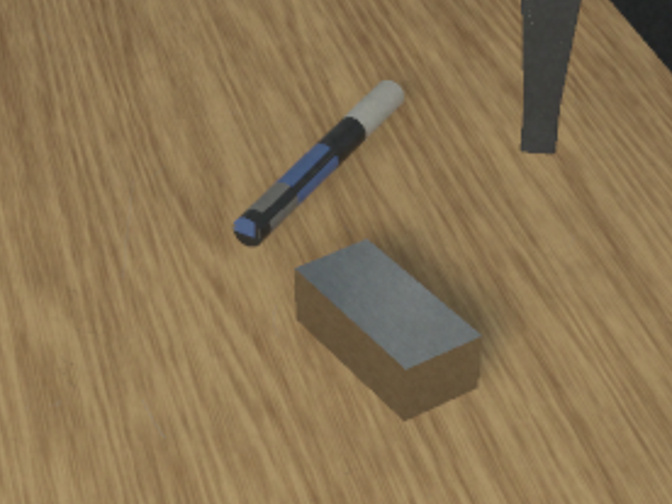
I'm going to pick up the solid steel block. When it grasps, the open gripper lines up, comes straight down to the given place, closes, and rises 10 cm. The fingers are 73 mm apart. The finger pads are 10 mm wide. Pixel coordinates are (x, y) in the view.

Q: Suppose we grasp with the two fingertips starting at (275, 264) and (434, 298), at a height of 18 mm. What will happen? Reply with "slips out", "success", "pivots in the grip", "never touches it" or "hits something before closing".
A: slips out
